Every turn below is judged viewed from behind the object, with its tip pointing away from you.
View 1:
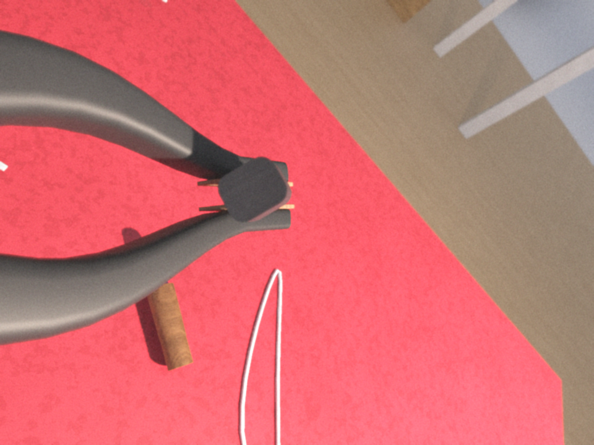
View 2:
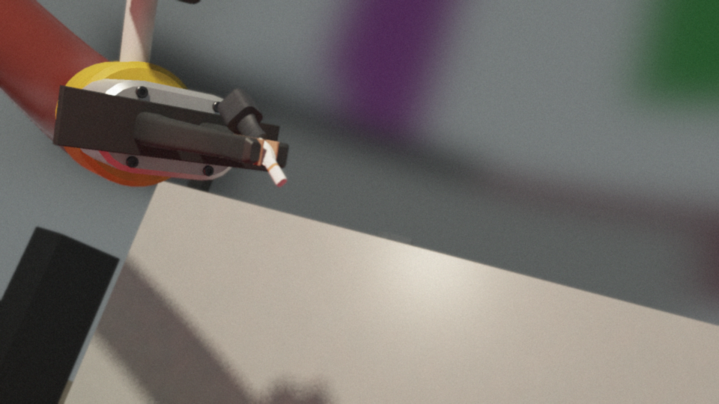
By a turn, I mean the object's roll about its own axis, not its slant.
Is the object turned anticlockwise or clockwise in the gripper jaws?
anticlockwise

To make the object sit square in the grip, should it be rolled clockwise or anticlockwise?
clockwise
